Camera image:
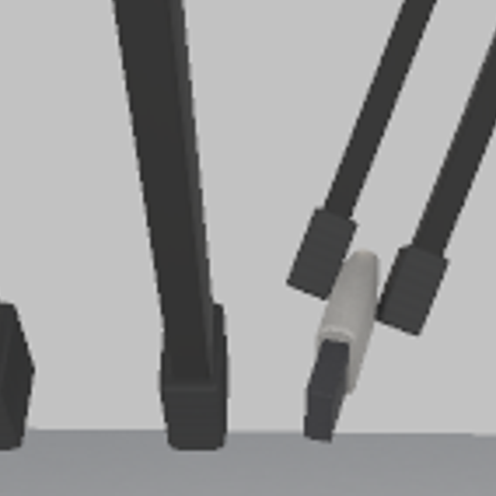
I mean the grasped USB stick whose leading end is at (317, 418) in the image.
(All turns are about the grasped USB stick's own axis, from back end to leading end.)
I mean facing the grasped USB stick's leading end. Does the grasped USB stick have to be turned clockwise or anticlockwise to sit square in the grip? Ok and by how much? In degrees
15° clockwise
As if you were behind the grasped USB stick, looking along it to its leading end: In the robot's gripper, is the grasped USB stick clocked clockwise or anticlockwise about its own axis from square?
Clockwise
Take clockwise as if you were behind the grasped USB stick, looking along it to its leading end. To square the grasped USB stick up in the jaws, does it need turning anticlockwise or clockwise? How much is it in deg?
15° anticlockwise
